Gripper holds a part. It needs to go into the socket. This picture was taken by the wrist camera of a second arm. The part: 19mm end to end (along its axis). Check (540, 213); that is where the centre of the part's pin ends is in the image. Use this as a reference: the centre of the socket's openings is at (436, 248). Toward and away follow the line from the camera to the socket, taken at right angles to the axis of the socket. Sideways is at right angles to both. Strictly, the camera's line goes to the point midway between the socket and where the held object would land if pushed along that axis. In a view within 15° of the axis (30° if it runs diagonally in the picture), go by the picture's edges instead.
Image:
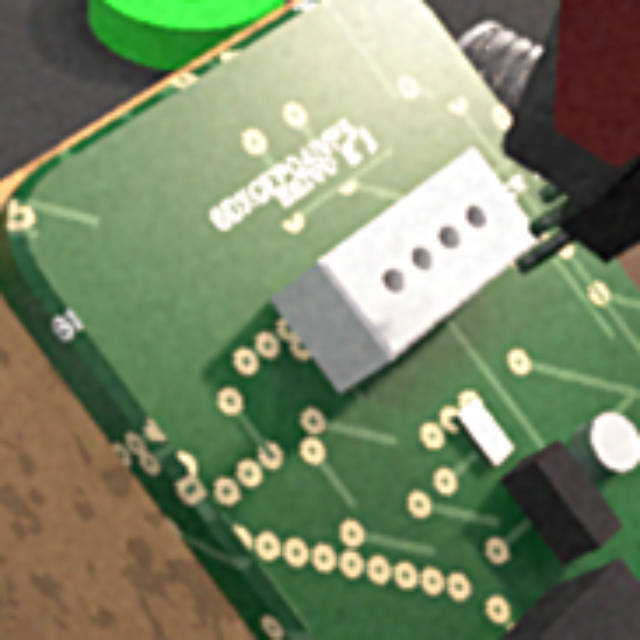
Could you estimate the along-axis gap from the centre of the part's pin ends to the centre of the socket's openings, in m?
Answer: 0.0111
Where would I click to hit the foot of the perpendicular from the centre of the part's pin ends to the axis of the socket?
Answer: (521, 188)
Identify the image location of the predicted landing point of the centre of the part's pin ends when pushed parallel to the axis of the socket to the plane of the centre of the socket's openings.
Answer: (454, 272)
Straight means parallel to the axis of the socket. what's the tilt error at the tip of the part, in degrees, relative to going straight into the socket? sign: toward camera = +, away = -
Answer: +5°
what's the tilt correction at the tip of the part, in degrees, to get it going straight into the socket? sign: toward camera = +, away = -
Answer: -5°
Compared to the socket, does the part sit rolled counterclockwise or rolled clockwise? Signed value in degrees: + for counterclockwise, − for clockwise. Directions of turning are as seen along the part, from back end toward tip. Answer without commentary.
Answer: 23
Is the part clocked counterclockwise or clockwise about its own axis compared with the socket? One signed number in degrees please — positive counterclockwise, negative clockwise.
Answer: 23
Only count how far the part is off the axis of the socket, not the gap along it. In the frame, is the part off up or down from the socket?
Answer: down
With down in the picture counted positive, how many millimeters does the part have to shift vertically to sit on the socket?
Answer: -2.3 mm
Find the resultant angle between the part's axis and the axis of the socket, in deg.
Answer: 5
